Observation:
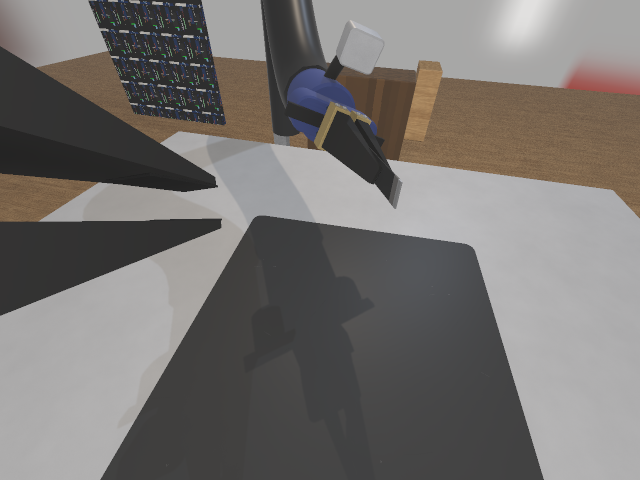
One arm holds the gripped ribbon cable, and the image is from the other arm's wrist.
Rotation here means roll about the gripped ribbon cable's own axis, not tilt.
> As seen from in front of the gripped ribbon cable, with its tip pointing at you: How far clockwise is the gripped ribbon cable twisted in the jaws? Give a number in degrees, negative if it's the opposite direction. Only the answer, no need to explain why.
-23

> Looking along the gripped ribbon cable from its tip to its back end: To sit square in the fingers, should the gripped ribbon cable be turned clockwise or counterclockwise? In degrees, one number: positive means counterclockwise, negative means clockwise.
-23
